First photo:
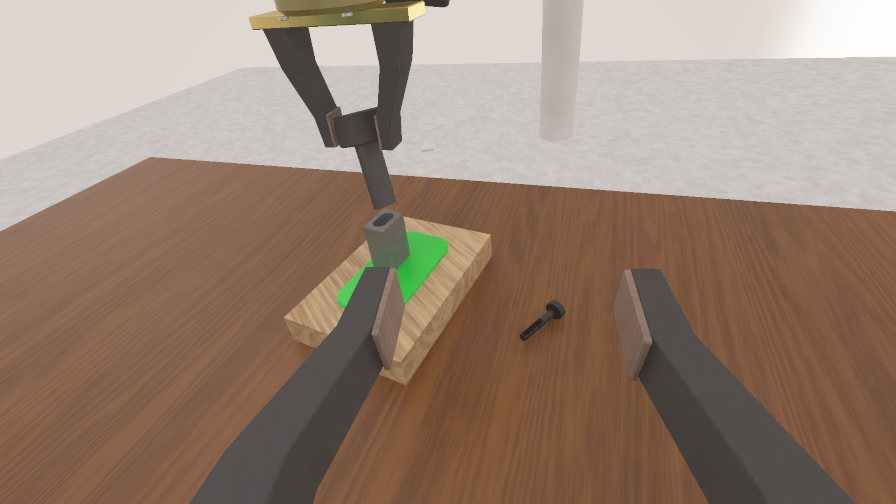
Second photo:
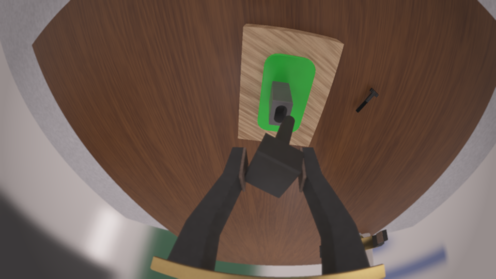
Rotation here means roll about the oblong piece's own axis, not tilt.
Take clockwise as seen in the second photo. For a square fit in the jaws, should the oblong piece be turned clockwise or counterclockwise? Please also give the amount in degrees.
24° counterclockwise
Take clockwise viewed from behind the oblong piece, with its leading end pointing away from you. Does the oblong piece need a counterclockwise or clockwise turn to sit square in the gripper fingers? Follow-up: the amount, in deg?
24° counterclockwise
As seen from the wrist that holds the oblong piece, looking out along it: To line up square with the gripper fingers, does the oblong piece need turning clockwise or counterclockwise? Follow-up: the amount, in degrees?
24° counterclockwise
